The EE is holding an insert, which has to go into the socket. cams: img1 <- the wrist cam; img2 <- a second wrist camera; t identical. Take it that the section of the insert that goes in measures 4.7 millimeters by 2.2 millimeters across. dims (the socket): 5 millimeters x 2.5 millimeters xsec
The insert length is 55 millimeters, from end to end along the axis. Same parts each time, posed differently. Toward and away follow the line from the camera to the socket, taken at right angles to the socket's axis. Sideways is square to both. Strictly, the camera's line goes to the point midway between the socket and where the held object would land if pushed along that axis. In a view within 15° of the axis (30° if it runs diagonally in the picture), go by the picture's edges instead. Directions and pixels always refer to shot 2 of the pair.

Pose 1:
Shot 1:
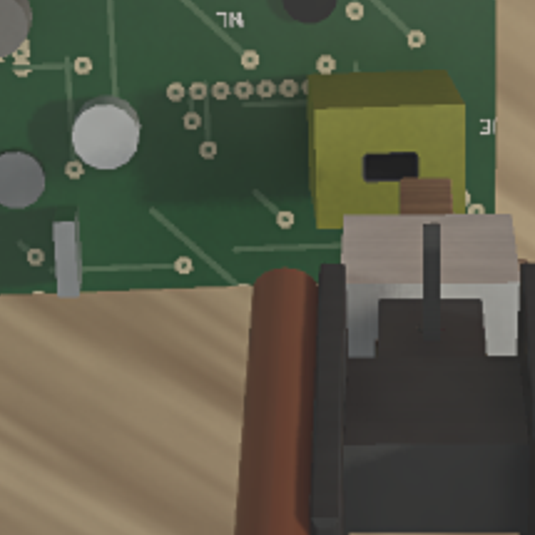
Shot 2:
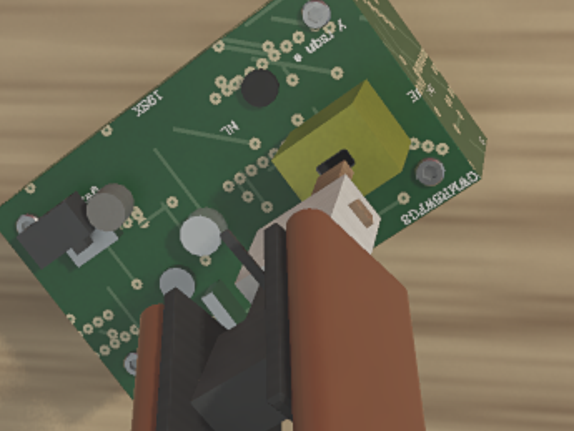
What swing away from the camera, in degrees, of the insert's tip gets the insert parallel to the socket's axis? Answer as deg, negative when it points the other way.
7
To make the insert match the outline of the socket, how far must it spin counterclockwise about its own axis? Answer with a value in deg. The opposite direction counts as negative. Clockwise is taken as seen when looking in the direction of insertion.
0
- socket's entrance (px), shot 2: (335, 165)
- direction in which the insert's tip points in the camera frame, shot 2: [0.23, -0.47, 0.85]

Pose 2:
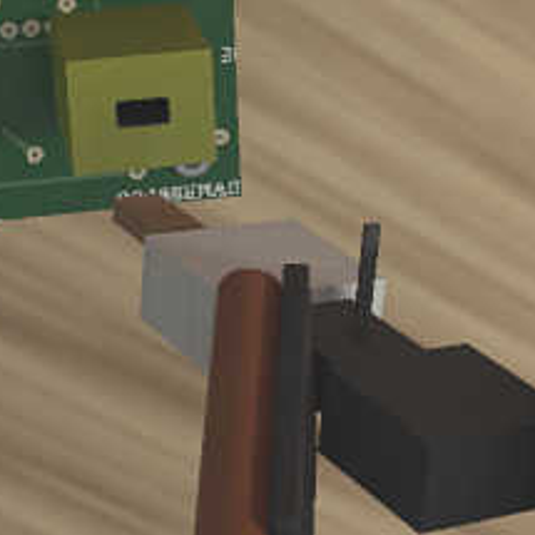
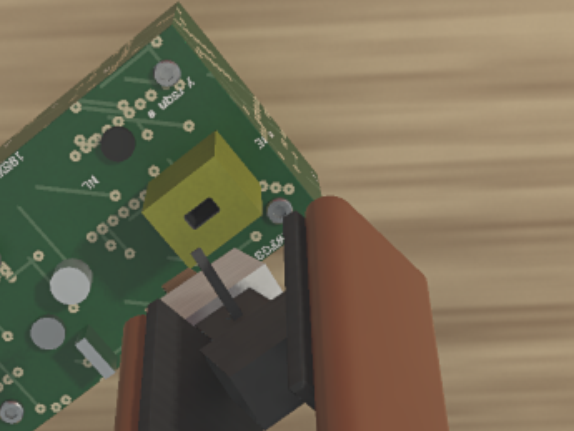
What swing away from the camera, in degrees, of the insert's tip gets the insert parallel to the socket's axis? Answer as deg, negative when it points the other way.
-13
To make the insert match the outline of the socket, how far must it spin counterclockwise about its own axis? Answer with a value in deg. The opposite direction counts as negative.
7
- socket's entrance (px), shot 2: (201, 213)
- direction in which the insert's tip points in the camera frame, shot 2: [-0.23, -0.15, 0.96]
